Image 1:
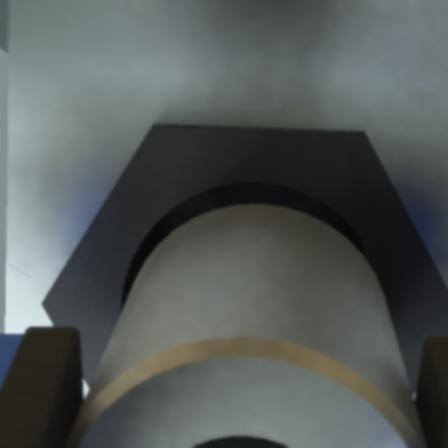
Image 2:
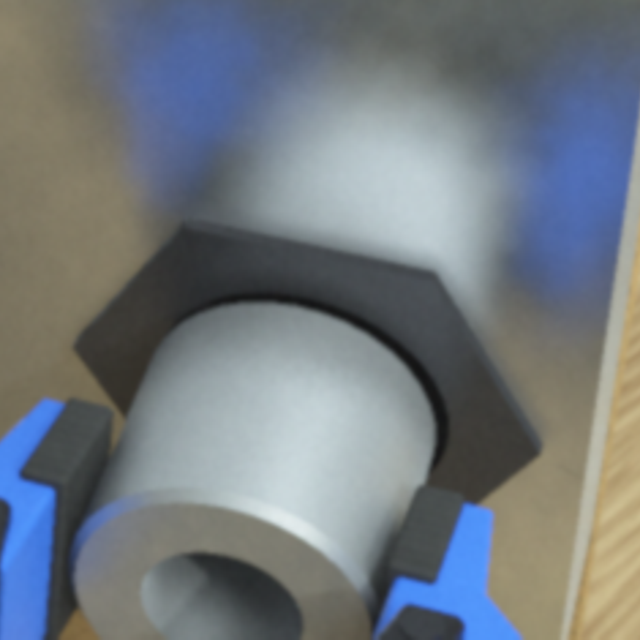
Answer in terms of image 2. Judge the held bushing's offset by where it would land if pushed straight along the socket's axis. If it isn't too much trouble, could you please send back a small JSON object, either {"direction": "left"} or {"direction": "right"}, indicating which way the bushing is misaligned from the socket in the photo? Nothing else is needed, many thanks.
{"direction": "left"}
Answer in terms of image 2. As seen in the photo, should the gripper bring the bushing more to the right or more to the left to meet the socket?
It should bring it more to the right.
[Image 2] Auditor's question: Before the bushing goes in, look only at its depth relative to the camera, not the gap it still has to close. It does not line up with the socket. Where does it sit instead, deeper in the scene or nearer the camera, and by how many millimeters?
Nearer the camera, 0.7 mm
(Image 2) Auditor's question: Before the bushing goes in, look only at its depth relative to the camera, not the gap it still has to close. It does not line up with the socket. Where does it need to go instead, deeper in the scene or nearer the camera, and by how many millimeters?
Deeper in the scene, 0.7 mm
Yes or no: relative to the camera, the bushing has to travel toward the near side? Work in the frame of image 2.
No
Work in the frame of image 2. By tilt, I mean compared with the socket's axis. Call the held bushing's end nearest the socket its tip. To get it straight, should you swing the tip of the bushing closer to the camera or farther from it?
closer
